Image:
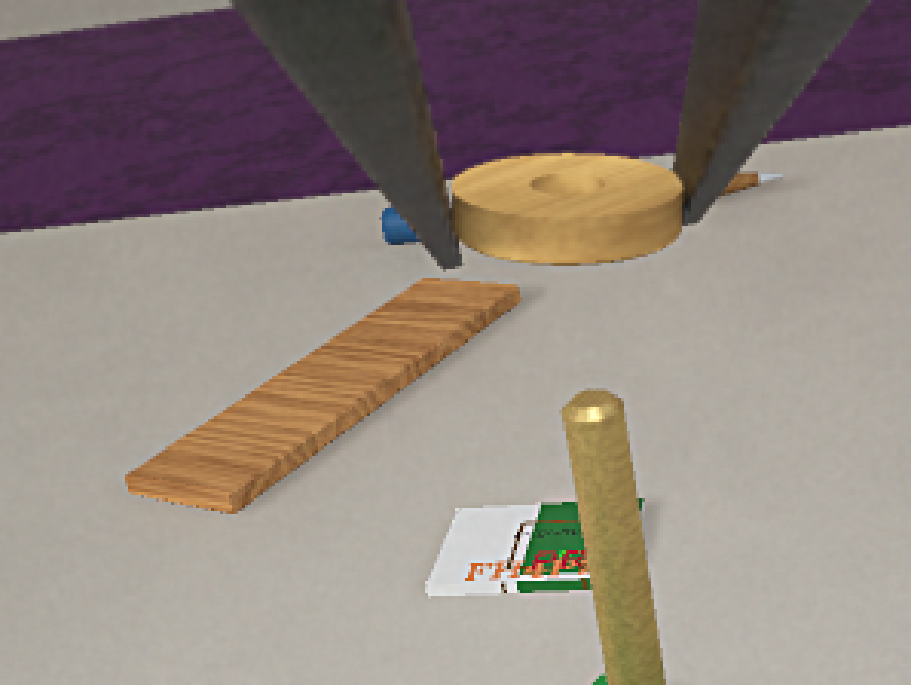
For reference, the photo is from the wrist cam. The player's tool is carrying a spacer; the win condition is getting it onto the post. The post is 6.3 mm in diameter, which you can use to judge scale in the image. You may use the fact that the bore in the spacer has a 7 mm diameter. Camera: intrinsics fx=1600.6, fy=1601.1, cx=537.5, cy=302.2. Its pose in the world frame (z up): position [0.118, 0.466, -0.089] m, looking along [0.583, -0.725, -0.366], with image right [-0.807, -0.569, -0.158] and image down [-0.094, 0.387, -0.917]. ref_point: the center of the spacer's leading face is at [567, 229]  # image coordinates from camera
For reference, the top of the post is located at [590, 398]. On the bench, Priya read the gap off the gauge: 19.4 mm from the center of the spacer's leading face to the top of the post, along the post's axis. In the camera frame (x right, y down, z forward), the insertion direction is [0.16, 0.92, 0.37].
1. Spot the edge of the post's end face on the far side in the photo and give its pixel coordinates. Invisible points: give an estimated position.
[589, 389]
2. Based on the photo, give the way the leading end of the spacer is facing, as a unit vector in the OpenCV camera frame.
[0.01, 0.94, 0.35]
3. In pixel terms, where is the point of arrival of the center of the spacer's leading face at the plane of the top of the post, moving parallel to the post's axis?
[597, 413]
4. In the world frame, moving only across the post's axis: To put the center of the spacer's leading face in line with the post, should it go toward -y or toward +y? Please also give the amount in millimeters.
-y, 3 mm
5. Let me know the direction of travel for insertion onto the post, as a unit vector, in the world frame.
[0.00, 0.00, -1.00]
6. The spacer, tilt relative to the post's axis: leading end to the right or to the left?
Left
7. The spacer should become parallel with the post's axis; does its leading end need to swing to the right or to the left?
Right
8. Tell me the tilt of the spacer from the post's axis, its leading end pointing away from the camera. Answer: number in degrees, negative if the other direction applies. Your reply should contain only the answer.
-1
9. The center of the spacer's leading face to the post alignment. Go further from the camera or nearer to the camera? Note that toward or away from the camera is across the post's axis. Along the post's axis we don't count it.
Further
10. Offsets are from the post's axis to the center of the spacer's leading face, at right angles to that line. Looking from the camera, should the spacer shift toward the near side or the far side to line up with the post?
Far side
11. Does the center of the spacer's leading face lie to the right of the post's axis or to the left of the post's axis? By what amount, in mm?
0 mm
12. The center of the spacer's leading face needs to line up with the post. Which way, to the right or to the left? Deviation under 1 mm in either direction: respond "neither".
neither
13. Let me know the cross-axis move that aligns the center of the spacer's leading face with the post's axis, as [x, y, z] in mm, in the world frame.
[2.4, -2.6, 0.0]
